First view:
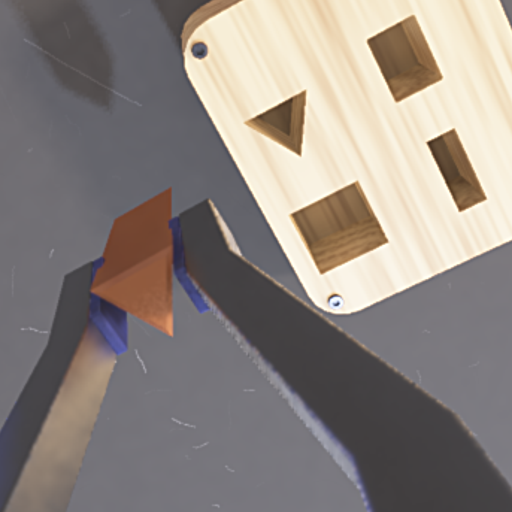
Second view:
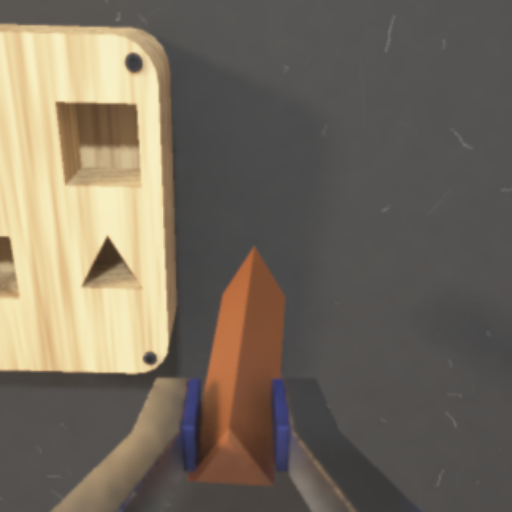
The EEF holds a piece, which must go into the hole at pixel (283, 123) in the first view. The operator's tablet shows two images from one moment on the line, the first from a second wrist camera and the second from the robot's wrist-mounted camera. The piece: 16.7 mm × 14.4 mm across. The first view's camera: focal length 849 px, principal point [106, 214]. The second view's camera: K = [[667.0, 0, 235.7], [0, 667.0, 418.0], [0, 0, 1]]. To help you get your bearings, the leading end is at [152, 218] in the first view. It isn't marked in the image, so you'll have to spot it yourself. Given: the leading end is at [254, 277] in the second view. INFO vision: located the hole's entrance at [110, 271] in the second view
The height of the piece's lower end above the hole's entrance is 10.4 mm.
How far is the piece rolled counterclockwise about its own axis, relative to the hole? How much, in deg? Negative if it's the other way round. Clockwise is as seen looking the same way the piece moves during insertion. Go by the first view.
+1
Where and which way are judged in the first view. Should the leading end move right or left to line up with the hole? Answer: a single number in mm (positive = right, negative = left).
+37.5
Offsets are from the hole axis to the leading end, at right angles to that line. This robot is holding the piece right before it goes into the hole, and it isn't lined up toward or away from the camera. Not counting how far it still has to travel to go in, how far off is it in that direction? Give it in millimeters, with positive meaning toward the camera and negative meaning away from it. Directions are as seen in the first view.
-13.9 mm
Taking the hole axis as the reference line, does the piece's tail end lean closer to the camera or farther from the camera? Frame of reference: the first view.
Closer
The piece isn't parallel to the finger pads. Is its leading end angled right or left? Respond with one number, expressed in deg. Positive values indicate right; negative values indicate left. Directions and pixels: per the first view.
-5
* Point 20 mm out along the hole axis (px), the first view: [295, 144]
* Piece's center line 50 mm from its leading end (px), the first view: [147, 265]
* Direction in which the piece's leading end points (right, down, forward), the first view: [0.07, -0.18, 0.98]
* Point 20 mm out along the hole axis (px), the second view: [97, 299]
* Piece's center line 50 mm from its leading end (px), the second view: [238, 400]
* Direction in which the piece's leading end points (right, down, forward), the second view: [0.09, -0.67, 0.74]
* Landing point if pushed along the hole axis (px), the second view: [253, 263]
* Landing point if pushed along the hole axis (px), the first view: [152, 204]
